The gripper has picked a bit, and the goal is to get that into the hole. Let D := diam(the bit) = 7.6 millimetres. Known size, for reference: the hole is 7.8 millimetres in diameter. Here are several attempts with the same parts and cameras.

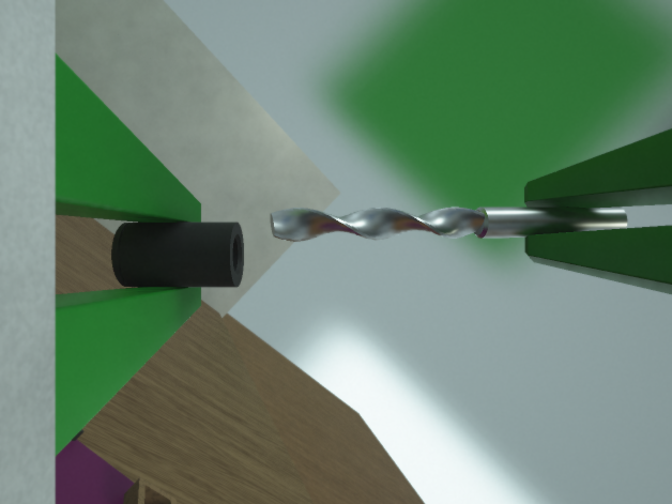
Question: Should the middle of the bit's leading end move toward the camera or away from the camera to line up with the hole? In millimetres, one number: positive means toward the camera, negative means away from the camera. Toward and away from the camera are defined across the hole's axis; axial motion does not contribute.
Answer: -2
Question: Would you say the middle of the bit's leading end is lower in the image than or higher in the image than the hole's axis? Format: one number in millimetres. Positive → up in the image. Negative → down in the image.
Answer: 7
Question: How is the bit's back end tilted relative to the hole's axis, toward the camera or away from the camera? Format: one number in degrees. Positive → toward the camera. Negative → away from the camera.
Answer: -17

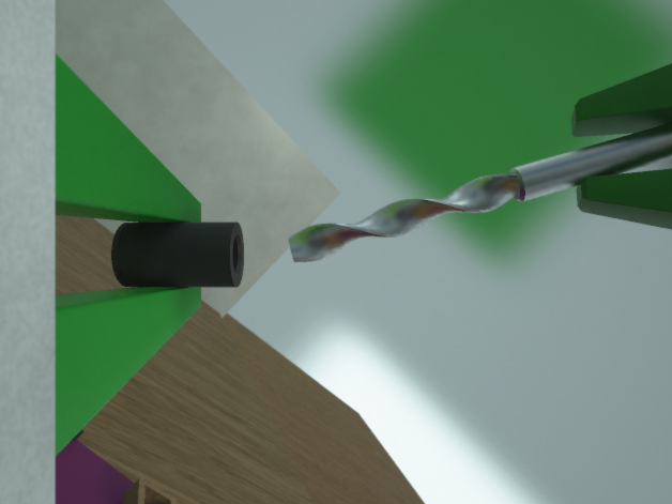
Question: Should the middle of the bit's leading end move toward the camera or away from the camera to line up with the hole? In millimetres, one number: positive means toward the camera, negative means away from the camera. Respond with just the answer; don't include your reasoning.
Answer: -5
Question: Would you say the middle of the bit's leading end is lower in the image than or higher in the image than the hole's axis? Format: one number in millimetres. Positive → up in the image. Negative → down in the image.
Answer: 1
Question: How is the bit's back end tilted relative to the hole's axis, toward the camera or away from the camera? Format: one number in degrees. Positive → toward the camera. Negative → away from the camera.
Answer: -4

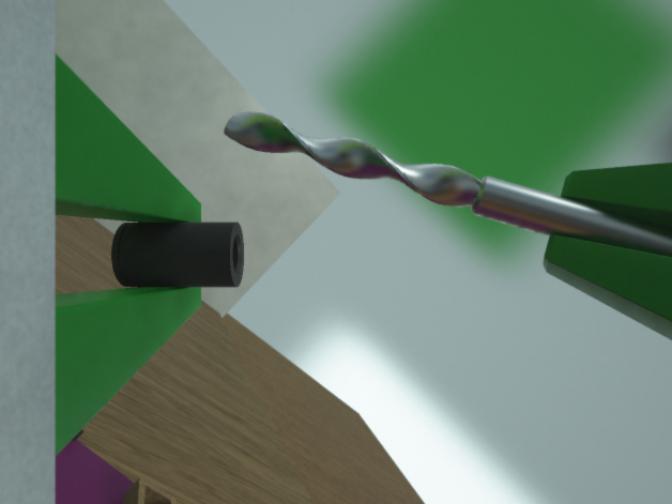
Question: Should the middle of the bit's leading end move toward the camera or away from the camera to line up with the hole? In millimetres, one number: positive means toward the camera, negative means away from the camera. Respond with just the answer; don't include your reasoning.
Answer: -10
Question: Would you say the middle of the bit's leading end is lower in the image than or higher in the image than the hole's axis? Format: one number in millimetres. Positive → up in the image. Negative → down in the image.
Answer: 28
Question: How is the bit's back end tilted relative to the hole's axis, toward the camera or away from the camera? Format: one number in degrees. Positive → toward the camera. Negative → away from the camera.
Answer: 7

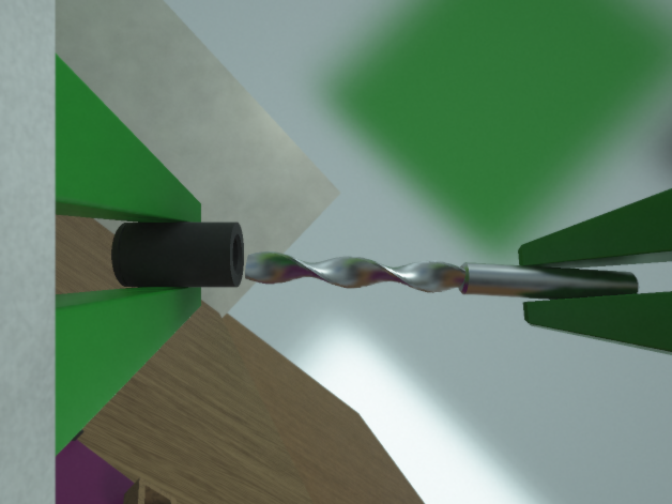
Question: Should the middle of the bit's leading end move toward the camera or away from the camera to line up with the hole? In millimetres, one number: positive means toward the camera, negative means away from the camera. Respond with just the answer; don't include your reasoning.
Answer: 4
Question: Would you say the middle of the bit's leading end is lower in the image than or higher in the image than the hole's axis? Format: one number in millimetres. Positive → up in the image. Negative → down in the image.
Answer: -3
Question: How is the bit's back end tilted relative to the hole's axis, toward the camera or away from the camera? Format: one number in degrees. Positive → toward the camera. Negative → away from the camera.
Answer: -5

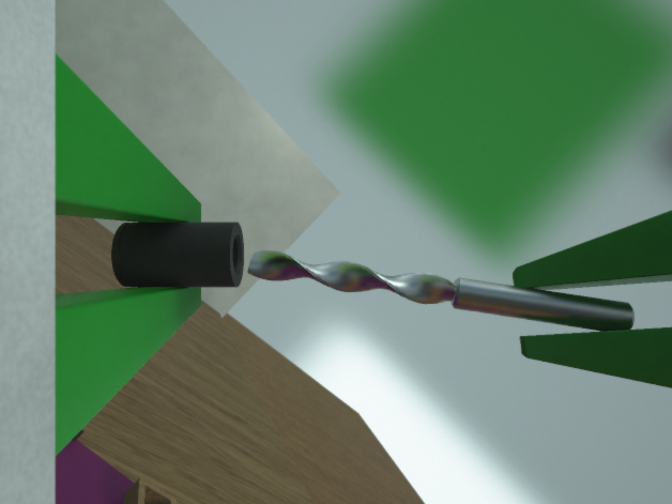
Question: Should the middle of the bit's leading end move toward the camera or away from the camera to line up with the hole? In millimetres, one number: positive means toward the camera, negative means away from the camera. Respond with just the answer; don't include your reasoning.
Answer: 14
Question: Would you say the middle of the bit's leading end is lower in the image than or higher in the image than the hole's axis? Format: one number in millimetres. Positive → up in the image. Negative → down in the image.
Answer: -2
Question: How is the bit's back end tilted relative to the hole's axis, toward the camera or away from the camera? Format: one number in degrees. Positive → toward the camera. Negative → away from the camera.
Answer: 2

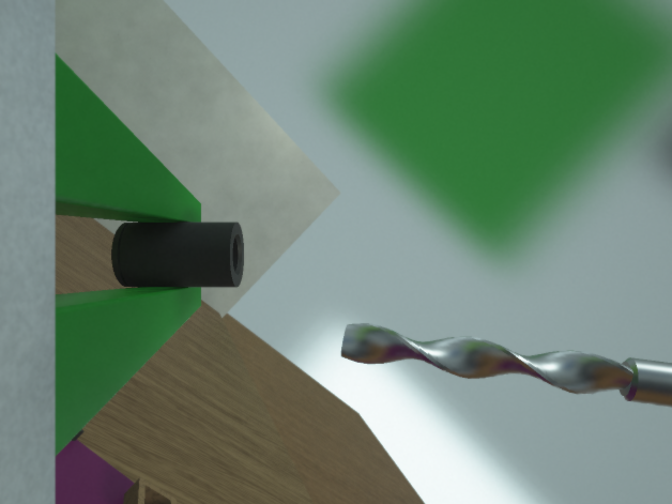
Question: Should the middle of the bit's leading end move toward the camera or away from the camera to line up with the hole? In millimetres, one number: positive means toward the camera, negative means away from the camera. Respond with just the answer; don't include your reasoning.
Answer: -17
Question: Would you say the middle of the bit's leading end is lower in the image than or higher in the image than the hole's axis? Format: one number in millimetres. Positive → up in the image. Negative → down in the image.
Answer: -17
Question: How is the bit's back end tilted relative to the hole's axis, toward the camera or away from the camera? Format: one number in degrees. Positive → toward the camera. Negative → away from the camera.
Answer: 6
